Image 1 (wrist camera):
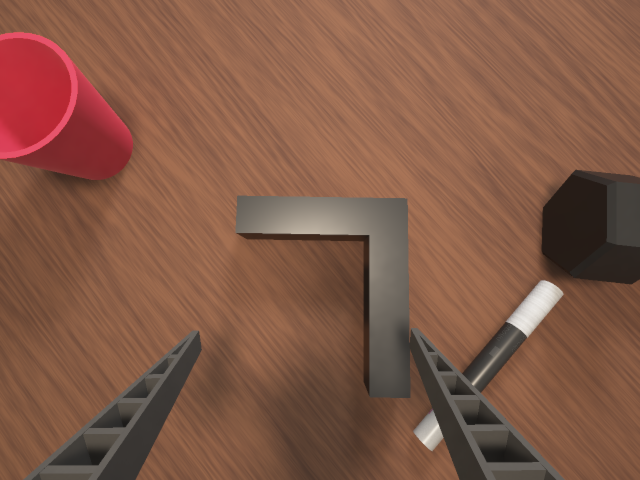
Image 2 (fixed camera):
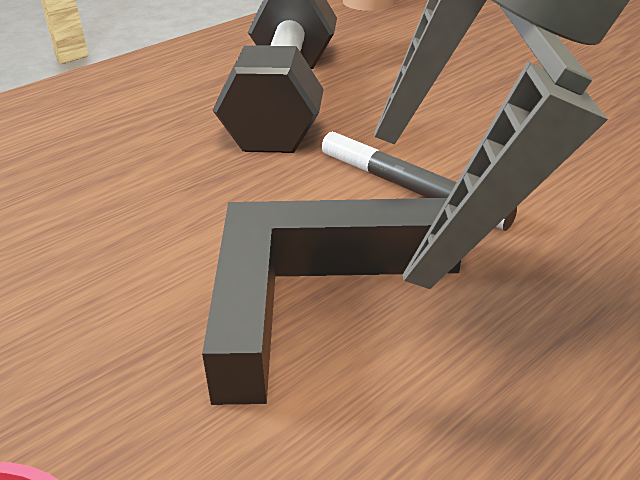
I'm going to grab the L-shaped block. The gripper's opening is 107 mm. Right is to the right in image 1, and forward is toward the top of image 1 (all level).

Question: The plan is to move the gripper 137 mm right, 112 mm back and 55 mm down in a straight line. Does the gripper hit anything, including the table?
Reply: No.
